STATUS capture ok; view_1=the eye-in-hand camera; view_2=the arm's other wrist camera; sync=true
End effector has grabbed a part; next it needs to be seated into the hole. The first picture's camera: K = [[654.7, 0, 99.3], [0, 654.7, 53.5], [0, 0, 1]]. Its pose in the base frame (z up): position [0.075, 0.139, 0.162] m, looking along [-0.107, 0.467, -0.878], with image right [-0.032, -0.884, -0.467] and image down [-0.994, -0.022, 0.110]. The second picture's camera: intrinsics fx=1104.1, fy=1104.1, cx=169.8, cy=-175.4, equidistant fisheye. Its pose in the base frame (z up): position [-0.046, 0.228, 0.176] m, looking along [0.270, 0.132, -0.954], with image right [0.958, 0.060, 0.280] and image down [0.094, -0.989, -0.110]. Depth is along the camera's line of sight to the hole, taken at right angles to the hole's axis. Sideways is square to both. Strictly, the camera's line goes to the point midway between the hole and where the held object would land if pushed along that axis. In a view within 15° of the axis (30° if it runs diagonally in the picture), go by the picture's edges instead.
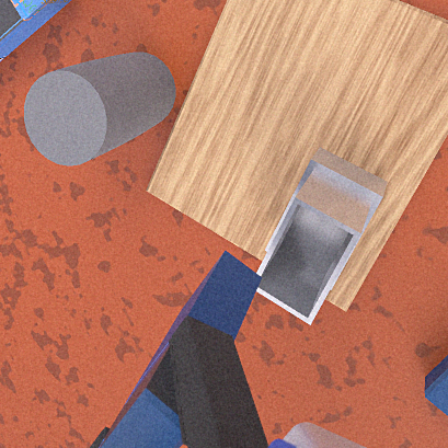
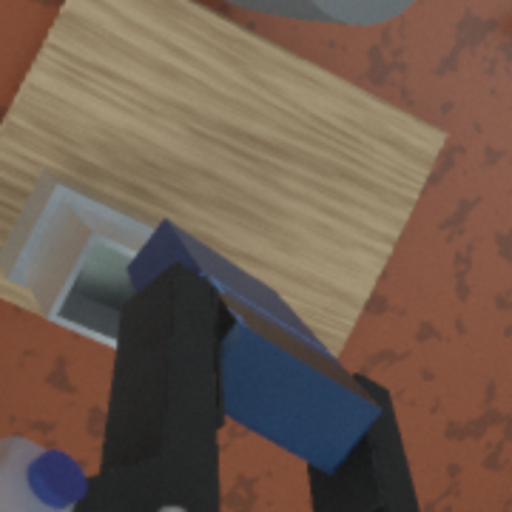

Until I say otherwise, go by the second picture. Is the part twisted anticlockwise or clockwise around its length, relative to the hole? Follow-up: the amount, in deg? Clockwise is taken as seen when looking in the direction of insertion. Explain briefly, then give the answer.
Across its tip, its midline runs from (185, 298) to (216, 258)
Matched to the hole, that would run from (188, 300) to (213, 256)
So it's rolled about 9° clockwise
Final answer: Clockwise, 9°
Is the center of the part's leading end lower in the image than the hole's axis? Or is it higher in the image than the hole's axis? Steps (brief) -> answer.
Tip at (200, 278), hole at (142, 307)
Gap along the axis ≈ 26.3 mm
Pushed straight in, it lands at (152, 235)
Its miss has a component of 70.8 px toward the top of the picture
Scale that way ≈ 5.53 px/mm
Offset = 70.8 / 5.53 = 12.8 mm
Final answer: Higher
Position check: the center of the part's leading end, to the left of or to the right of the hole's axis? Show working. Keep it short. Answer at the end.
Tip at (200, 278), hole at (142, 307)
Gap along the axis ≈ 26.3 mm
Pushed straight in, it lands at (152, 235)
Its miss has a component of 10.9 px to the right
Scale that way ≈ 5.74 px/mm
Offset = 10.9 / 5.74 = 1.9 mm
Final answer: Right
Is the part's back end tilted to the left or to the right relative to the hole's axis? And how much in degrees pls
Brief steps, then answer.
Tip at (200, 278)
30 mm back along its center line: (249, 349)
If it were straight, that would be at (276, 344)
The difference has a component of 26.5 px to the left
At about 7.8 px/mm, that's 26.5 / 7.8 = 3.4 mm
Its back end leans asin(3.4 / 30) = 7° that way, so its tip points to the right
Final answer: Left, 7°
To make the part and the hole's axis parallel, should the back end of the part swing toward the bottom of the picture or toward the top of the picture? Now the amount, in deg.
Up, 1°
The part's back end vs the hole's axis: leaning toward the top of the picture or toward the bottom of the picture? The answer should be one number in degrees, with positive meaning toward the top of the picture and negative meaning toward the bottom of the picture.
-1
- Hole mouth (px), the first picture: (302, 261)
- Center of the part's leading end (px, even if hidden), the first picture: (221, 292)
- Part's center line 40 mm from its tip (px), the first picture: (155, 417)
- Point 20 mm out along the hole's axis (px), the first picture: (285, 296)
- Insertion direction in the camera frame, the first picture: [0.47, -0.11, 0.88]
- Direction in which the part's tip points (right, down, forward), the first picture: [0.44, -0.22, 0.87]
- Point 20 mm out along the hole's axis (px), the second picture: (176, 346)
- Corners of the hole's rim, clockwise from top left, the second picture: (95, 241), (224, 298), (187, 369), (56, 315)
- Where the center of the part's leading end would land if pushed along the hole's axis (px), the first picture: (251, 249)
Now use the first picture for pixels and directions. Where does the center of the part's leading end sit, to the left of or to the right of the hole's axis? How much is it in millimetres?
Left, 11.9 mm
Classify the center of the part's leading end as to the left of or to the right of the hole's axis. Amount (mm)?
Left, 11.9 mm
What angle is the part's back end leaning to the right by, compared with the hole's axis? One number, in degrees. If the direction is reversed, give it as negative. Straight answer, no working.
+4
